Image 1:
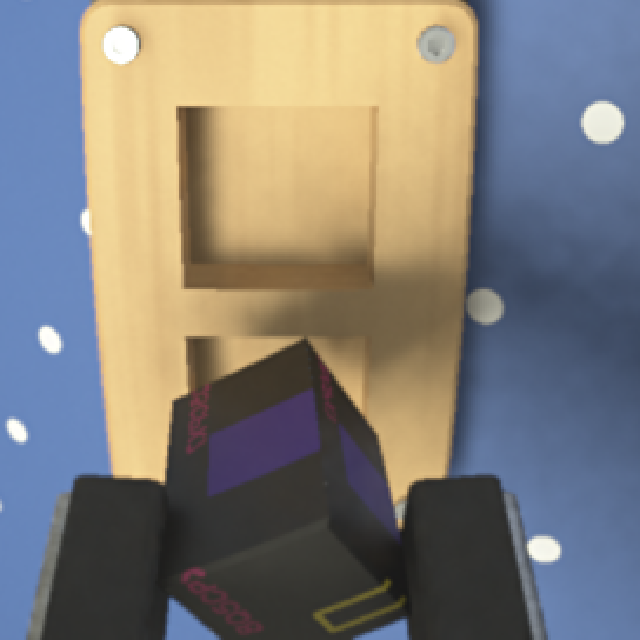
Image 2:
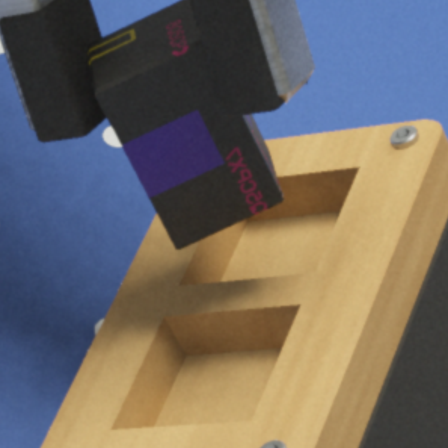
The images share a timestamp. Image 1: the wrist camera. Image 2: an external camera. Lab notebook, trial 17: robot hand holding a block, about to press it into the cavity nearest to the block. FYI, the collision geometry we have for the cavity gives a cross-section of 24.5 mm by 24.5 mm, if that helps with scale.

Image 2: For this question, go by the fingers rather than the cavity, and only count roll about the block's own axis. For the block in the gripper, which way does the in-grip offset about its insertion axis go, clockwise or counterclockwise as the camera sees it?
counterclockwise
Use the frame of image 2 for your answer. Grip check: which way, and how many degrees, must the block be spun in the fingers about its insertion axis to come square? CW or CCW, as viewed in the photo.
CW 30°
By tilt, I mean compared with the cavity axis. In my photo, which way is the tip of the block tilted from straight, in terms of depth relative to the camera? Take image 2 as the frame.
Toward the camera
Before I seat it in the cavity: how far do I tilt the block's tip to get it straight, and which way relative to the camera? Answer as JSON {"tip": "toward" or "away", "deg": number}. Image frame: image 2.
{"tip": "away", "deg": 7}
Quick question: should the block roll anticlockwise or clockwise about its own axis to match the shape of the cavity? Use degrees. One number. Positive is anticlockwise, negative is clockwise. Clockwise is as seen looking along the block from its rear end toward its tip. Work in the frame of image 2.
-30
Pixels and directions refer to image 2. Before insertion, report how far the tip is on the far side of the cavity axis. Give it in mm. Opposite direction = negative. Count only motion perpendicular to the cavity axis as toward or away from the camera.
-6
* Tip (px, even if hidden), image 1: (277, 416)
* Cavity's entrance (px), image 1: (278, 413)
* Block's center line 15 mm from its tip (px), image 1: (283, 502)
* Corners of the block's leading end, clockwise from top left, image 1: (179, 398), (303, 339), (371, 430), (253, 483)
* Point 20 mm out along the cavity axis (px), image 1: (276, 503)
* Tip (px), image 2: (224, 201)
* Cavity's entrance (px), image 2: (269, 226)
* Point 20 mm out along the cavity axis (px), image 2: (219, 130)
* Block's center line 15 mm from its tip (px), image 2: (184, 122)
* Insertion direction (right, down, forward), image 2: [0.43, 0.70, 0.57]
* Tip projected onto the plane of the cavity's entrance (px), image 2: (255, 258)
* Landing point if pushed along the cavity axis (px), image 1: (278, 368)
